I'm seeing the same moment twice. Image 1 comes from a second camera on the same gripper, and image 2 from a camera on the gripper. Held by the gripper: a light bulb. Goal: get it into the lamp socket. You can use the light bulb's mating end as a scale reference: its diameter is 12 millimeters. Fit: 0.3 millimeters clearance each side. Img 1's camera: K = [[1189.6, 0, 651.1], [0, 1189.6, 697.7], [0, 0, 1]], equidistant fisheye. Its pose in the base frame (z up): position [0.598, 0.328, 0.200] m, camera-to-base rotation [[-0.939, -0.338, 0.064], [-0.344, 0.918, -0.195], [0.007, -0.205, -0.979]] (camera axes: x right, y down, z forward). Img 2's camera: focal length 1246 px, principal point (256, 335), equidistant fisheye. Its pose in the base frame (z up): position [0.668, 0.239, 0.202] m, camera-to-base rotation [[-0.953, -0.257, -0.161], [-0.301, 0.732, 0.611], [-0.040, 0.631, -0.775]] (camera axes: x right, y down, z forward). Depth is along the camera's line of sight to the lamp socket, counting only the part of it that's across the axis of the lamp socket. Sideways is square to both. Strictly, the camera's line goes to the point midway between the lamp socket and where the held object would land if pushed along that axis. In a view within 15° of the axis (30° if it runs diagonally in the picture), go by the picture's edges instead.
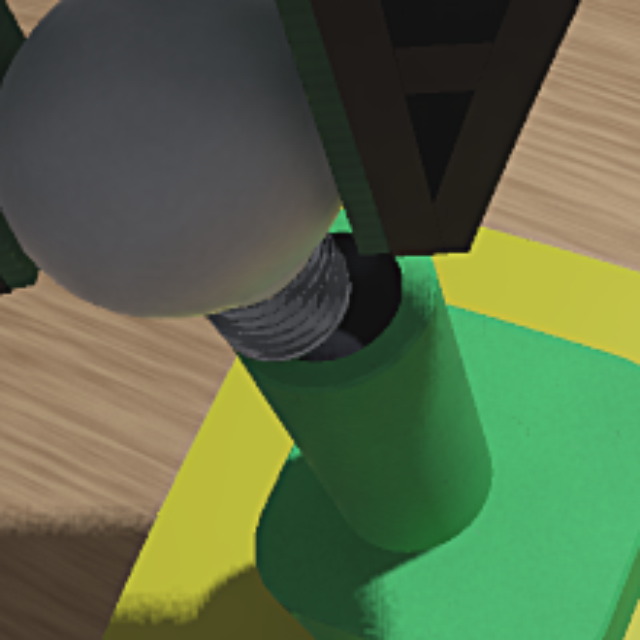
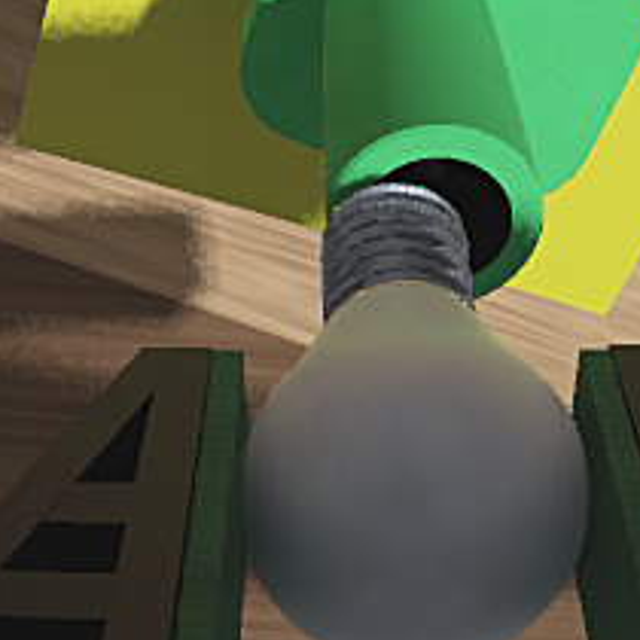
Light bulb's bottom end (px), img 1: (284, 299)
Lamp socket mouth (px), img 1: (328, 294)
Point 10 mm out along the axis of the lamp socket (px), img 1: (298, 228)
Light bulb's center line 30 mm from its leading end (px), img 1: (156, 105)
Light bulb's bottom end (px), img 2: (393, 236)
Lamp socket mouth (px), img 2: (436, 223)
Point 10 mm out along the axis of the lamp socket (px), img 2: (446, 297)
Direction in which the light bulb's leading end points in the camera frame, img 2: [0.02, -0.72, 0.70]
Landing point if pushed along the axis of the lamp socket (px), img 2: (392, 230)
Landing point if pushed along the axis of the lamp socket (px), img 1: (286, 304)

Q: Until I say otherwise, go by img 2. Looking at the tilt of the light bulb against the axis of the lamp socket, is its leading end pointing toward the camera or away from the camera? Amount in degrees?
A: Toward, 7°

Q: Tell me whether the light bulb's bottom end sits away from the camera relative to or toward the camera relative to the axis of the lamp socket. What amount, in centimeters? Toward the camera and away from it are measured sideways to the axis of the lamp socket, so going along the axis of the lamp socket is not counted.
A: 0.0 cm

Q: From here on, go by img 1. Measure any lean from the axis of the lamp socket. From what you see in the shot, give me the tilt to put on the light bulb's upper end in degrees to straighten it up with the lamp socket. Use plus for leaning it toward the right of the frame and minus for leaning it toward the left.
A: 3°

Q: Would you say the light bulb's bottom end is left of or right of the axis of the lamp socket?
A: Left

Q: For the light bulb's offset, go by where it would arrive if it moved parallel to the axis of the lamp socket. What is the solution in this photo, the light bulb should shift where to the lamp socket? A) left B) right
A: B
